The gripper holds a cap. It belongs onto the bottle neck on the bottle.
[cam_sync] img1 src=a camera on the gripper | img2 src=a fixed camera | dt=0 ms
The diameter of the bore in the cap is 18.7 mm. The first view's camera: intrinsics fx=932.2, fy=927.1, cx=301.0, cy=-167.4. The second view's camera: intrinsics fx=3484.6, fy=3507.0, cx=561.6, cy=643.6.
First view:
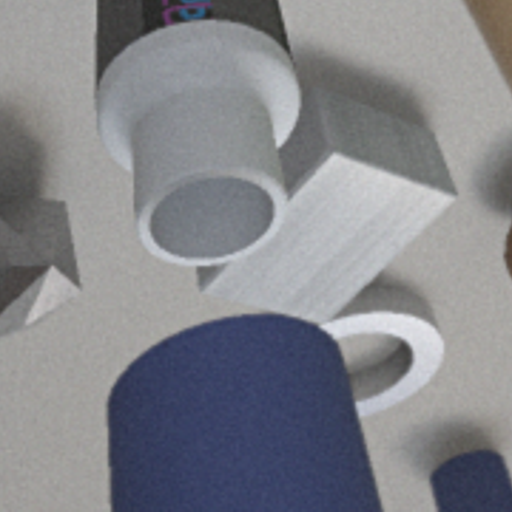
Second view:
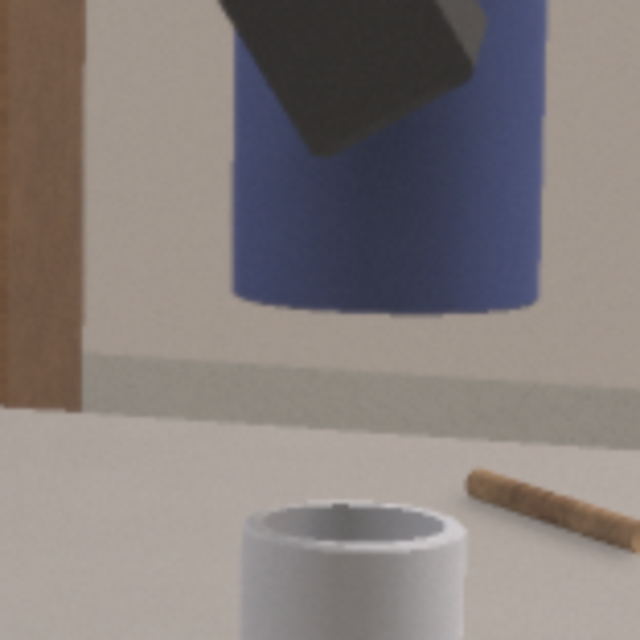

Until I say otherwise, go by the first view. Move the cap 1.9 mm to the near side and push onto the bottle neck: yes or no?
Yes. It's already straight, so go ahead.
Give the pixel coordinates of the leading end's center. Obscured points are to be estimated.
(227, 386)
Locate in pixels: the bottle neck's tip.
(212, 219)
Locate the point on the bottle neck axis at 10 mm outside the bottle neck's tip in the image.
(222, 302)
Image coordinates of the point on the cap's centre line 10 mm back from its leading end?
(244, 498)
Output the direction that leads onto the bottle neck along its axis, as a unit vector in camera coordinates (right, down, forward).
[-0.18, -0.51, 0.84]
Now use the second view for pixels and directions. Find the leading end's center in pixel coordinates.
(385, 297)
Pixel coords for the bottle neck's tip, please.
(354, 523)
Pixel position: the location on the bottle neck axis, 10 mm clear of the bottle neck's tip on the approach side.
(357, 393)
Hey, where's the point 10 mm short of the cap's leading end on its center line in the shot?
(388, 162)
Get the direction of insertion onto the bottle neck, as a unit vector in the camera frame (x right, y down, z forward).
[-0.04, 0.97, 0.24]
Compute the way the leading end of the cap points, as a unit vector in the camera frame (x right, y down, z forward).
[-0.03, 0.98, 0.20]
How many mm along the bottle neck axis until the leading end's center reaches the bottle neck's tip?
17.4 mm
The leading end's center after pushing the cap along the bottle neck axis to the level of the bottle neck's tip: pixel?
(379, 525)
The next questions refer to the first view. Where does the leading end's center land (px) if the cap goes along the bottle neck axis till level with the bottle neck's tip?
(210, 231)
